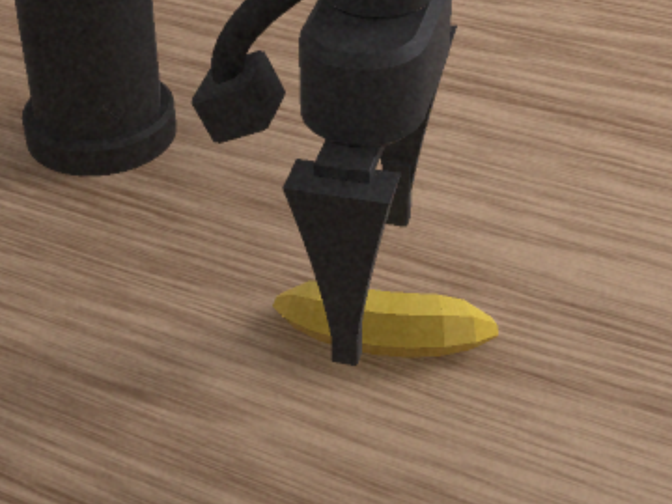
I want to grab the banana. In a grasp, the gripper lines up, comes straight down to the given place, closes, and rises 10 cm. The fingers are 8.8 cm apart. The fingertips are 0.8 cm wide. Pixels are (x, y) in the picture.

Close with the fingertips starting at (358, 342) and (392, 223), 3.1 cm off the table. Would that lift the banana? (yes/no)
no
